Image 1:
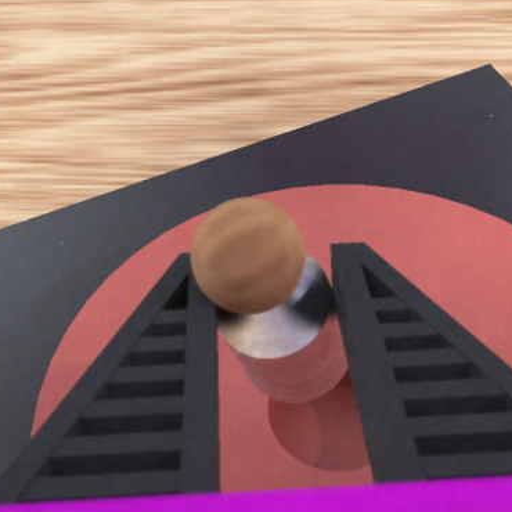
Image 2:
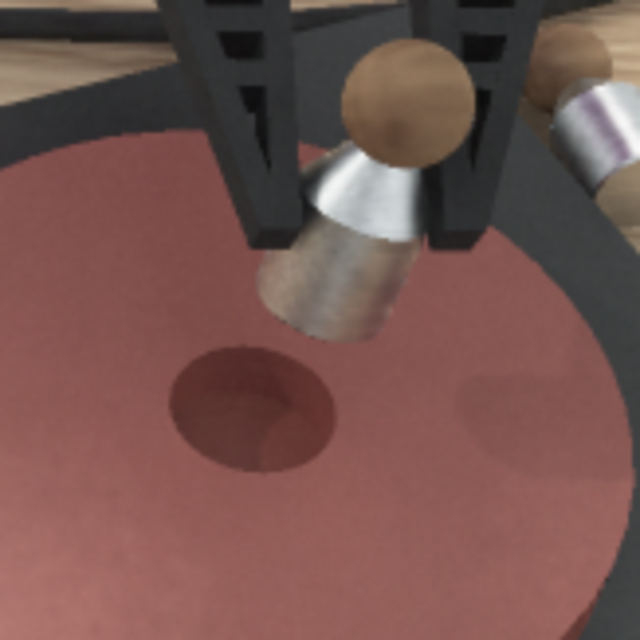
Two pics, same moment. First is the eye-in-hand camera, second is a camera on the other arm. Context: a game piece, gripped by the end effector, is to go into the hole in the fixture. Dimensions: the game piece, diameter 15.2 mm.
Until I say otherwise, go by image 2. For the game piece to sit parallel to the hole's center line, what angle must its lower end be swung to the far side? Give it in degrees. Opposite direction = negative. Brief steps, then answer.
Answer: If it were straight, the game piece would be seen about 44° from end-on
It's seen about 59° from end-on
Its top leans 59 - 44 = 15° to the far side, so its lower end points to the near side
So: +15
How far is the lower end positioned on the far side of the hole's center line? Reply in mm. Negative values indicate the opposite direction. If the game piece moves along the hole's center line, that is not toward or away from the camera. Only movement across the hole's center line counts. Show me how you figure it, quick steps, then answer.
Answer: Image 2: lower end at [318, 303], hole at [252, 407]
Image 1: lower end at [297, 349], hole at [335, 409]
Let g be the gap along the axis, d the offset away from image 2's camera, and s the offset to the right in image 2
s ≈ 4.7 mm
In image 2 it looks 13.0 mm out along the axis: 0.66 g + 0.75 d - 0.01 s = 13.0
In image 1 it looks 7.4 mm out along the axis: 0.55 g - 0.82 d + 0.13 s = 7.4
Solving: g = 16.6 mm, d = 2.8 mm
So: +2.8
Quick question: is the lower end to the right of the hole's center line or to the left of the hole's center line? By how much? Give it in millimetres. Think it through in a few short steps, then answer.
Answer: Lower end at [318, 303], hole at [252, 407]
Gap along the axis ≈ 16.5 mm
Pushed straight in, it lands at [296, 398]
Its miss has a component of 40.9 px right
Scale that way ≈ 8.63 px/mm
Offset = 40.9 / 8.63 = 4.7 mm
So: right, 4.7 mm
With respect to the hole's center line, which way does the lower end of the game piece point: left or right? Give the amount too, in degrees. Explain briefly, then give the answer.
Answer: Lower end at [318, 303]
30 mm back along its center line: [419, 77]
If it were straight, that would be at [364, 103]
The difference has a component of 50.0 px right
At about 9.94 px/mm, that's 50.0 / 9.94 = 5.0 mm
Its top leans asin(5.0 / 30) = 10° that way, so its lower end points left
So: left, 10°
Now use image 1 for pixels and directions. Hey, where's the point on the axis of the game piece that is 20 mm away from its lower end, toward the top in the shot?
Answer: [261, 281]
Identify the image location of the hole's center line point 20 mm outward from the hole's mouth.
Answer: [336, 322]
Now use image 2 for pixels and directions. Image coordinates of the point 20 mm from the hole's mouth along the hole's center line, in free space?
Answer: [276, 291]
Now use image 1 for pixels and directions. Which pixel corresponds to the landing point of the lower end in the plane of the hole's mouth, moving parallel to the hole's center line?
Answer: [299, 420]
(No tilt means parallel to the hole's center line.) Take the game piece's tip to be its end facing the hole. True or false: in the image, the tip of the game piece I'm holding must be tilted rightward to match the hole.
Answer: False
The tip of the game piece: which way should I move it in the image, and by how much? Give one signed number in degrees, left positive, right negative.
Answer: 12°
